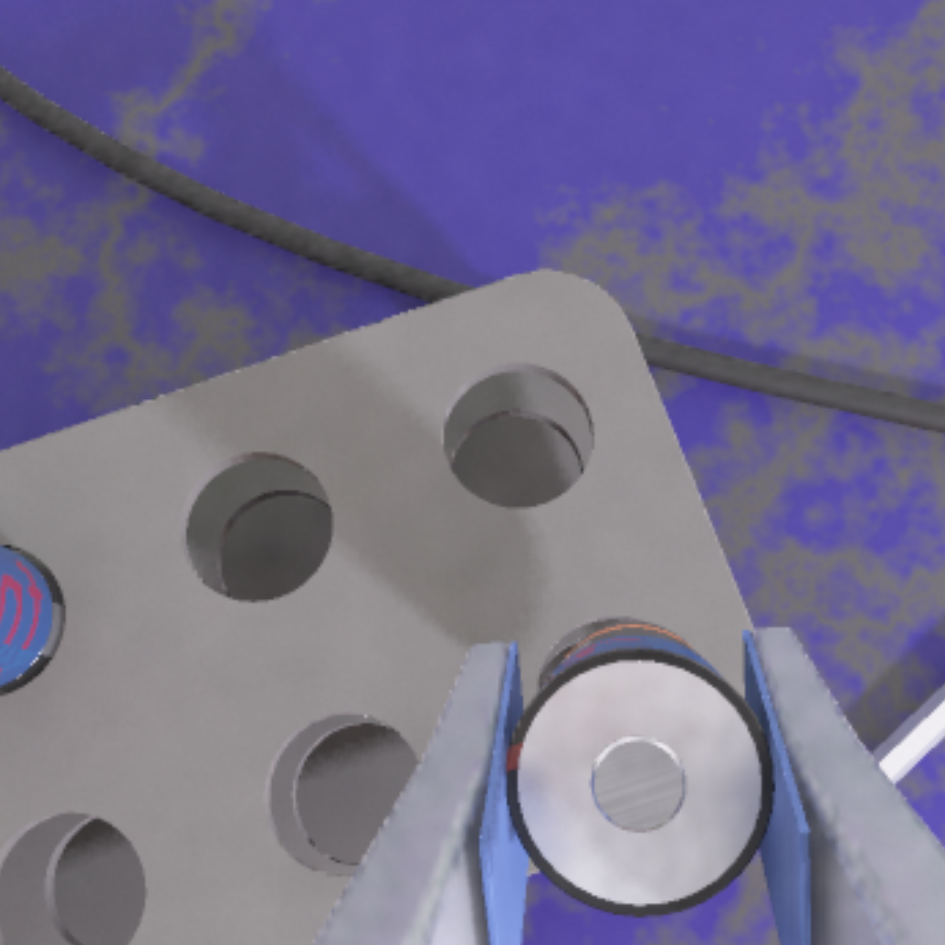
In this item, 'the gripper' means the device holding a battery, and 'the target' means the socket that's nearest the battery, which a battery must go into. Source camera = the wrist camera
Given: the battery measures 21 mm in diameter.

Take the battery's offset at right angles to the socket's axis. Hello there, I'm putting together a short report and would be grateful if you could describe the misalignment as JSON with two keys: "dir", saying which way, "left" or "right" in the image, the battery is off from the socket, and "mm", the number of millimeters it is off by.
{"dir": "right", "mm": 1.0}
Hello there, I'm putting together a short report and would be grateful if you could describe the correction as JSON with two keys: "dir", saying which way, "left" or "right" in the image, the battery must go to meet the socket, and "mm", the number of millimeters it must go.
{"dir": "left", "mm": 1.0}
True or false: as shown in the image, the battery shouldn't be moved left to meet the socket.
False
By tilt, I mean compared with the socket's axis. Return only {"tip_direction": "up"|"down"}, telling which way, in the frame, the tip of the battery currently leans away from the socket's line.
{"tip_direction": "up"}
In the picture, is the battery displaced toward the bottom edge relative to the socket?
Yes
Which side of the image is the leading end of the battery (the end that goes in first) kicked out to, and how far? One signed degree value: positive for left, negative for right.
-5.7°
